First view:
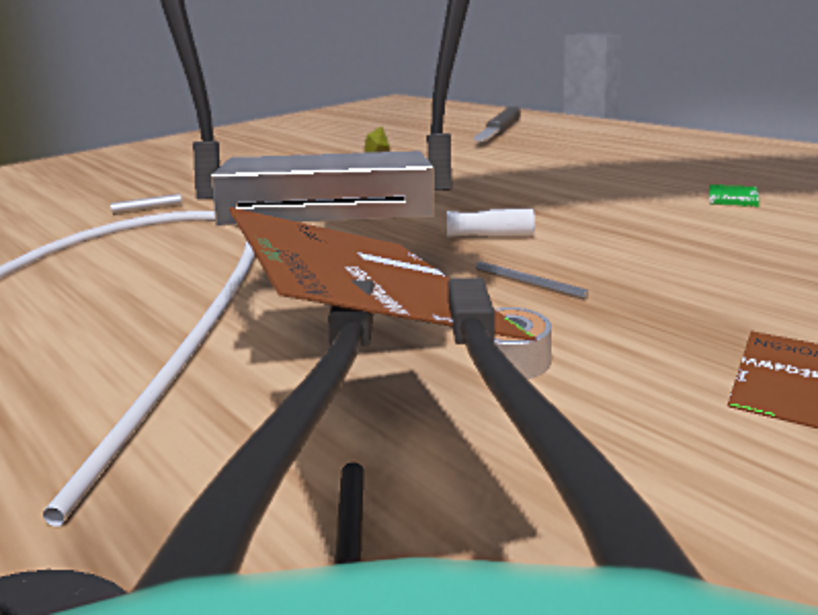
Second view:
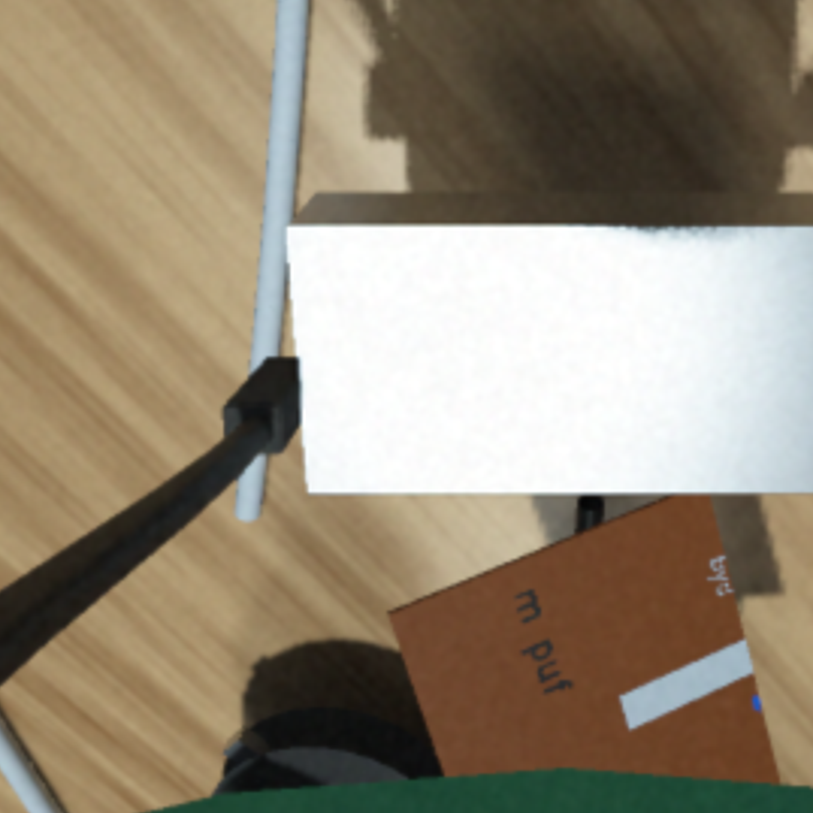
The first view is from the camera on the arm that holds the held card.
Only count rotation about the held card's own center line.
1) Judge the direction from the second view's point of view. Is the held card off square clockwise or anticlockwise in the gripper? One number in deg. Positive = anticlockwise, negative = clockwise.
18

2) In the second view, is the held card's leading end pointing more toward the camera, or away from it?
toward
